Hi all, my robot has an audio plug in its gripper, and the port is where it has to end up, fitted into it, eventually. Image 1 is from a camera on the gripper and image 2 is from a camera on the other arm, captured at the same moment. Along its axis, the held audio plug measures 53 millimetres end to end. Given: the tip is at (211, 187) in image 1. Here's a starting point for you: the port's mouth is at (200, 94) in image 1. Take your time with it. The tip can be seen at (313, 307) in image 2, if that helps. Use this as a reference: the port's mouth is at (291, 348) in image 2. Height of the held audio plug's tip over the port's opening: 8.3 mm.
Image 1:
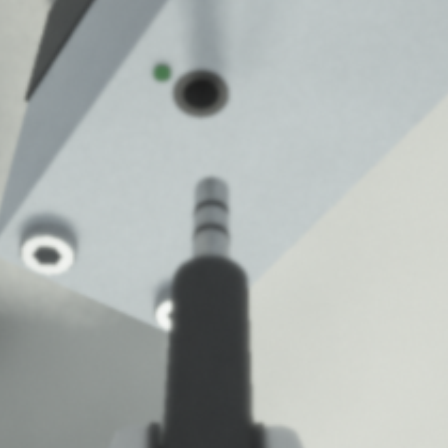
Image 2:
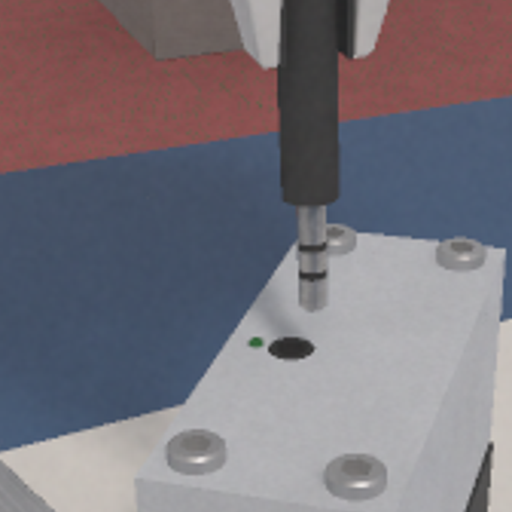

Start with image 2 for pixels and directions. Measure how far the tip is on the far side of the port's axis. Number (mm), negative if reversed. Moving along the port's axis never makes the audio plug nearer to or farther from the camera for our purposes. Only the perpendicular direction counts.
-5.1
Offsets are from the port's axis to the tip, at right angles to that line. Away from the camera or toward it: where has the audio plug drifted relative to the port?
Toward it
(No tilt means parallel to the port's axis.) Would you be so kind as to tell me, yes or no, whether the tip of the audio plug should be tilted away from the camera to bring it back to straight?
Yes
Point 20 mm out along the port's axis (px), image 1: (199, 223)
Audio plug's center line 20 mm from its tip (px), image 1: (209, 332)
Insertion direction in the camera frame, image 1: [0.00, -0.66, 0.75]
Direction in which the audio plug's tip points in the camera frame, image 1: [0.01, -0.63, 0.77]
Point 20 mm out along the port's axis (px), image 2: (289, 199)
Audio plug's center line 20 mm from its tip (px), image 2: (309, 145)
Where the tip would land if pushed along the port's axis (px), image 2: (313, 368)
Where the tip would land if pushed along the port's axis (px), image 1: (211, 138)
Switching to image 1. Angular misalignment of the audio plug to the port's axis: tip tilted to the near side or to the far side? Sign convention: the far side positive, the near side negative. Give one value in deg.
2
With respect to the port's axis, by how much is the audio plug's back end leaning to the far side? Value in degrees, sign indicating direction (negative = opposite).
-2
